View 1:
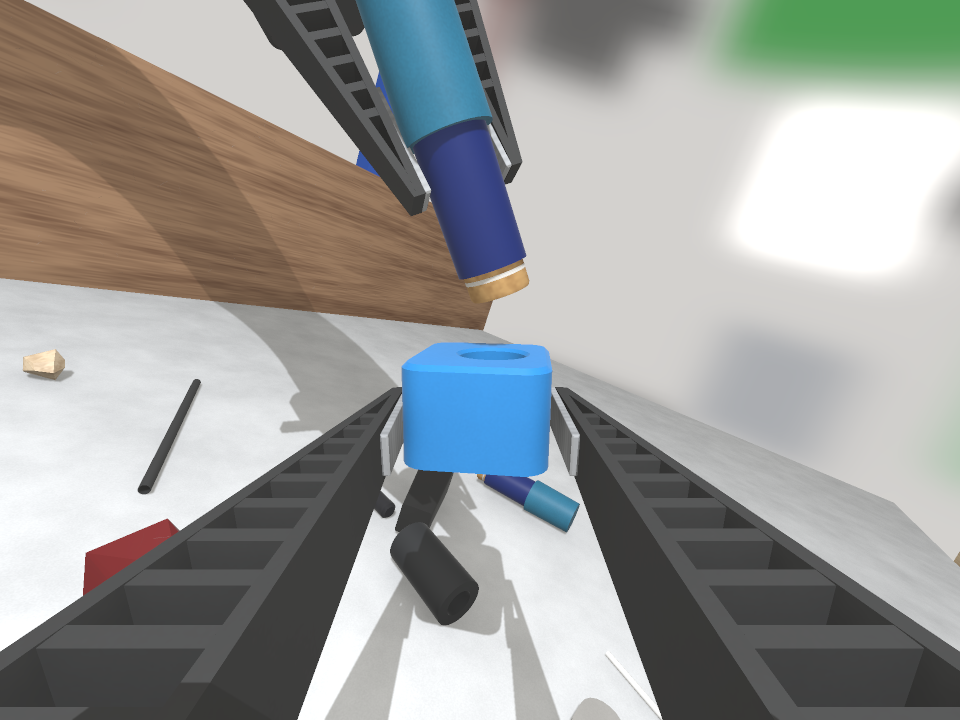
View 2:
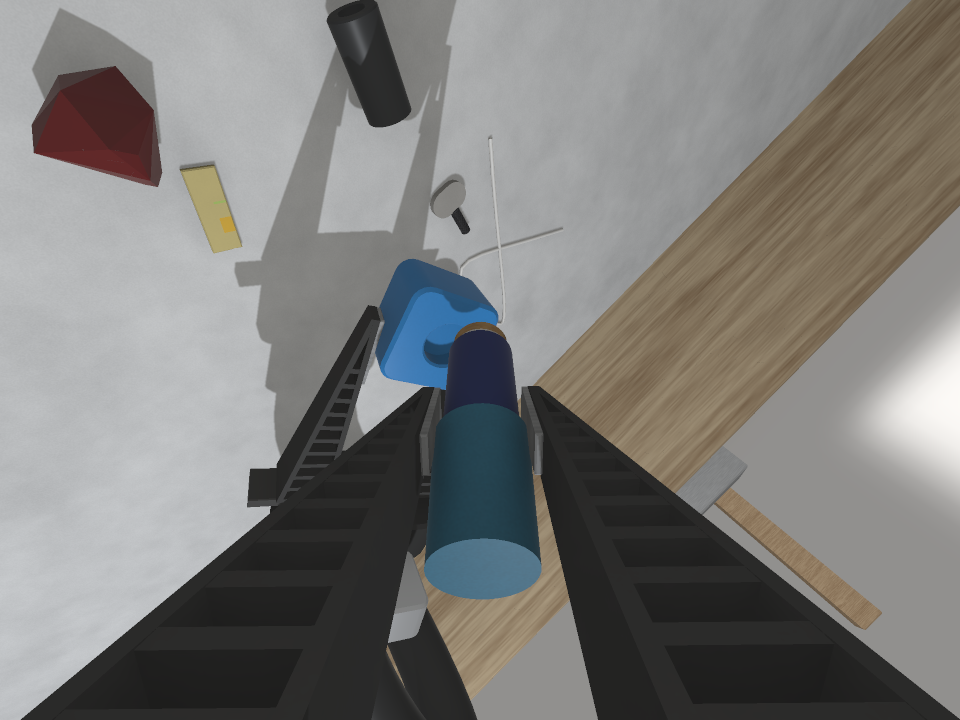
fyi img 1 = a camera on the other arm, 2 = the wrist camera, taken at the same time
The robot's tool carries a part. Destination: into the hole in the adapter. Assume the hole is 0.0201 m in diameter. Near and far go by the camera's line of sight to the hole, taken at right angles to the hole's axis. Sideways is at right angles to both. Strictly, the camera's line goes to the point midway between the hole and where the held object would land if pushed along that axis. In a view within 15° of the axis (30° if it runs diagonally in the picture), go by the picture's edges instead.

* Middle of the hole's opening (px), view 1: (492, 353)
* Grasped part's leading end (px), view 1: (500, 292)
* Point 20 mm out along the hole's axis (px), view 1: (494, 285)
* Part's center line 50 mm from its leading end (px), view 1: (446, 128)
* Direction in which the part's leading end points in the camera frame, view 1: [0.33, 0.90, 0.29]
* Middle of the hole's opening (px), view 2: (448, 346)
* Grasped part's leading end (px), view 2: (480, 343)
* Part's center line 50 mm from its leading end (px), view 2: (481, 444)
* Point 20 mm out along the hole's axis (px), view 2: (464, 374)
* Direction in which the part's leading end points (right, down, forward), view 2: [0.00, -0.59, 0.81]
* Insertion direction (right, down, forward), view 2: [-0.36, -0.57, 0.74]
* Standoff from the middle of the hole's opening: 17.5 mm
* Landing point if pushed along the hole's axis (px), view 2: (464, 319)
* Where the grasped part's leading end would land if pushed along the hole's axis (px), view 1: (499, 346)
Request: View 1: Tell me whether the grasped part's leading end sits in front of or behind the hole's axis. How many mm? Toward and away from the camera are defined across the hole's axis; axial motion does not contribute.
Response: Behind, 13.2 mm
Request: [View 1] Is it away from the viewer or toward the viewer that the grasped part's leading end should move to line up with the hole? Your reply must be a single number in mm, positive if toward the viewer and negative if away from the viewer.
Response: 13.2
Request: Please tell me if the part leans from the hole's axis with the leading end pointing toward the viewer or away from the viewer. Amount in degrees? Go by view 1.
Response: Away, 8°
